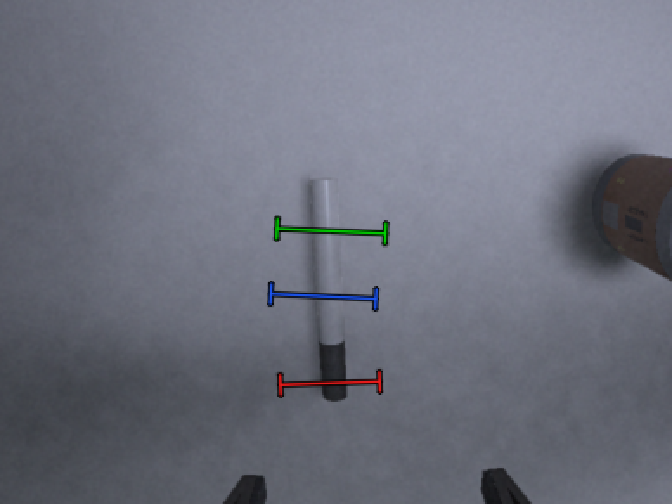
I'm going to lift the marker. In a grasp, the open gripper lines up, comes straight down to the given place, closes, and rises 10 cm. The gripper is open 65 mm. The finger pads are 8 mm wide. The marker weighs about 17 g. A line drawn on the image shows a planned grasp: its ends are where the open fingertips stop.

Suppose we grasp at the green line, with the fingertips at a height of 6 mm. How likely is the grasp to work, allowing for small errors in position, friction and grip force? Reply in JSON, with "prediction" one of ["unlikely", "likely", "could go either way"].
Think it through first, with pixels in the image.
Open fingertips: (277, 228) and (385, 233)
Way in: clear.
The fingers overlap it by 10 mm from their tips.
Width at the pads: 15 mm
Once gripped, the pads press on it head-on.
Weight: about 17 g
Center of mass: (329, 294), 39 mm horizontally from the middle of where it's gripped
The pads can hold that.
Answer: {"prediction": "likely"}
